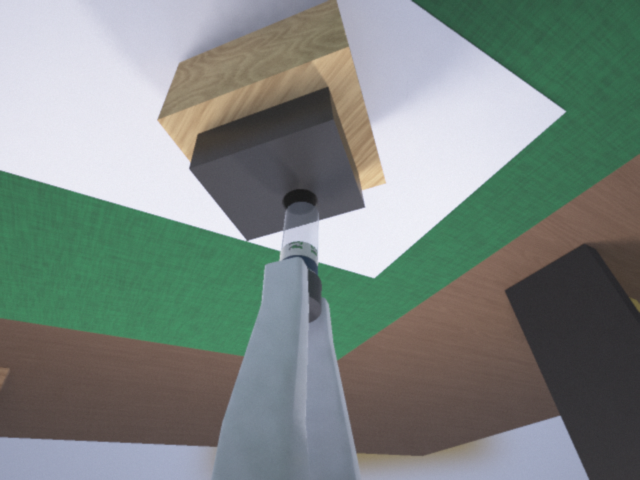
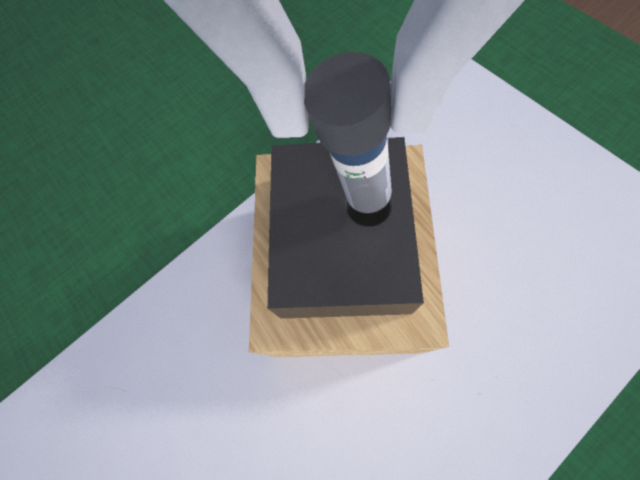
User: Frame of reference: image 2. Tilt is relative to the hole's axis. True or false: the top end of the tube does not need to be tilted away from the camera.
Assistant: False
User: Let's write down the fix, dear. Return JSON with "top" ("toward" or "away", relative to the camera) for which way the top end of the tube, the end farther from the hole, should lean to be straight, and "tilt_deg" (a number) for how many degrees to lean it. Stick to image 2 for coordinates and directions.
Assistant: {"top": "away", "tilt_deg": 3}
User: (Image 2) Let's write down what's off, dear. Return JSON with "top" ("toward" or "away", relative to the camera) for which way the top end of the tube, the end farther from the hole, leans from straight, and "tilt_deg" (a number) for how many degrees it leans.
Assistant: {"top": "toward", "tilt_deg": 3}
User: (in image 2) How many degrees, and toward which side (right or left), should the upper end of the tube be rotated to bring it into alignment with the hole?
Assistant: 7° to the right
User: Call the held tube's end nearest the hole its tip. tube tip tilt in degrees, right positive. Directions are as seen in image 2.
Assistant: 7
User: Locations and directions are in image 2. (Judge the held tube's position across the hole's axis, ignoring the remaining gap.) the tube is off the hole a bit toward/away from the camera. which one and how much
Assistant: away, 1 mm
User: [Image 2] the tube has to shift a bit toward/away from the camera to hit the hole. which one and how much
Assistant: toward, 1 mm
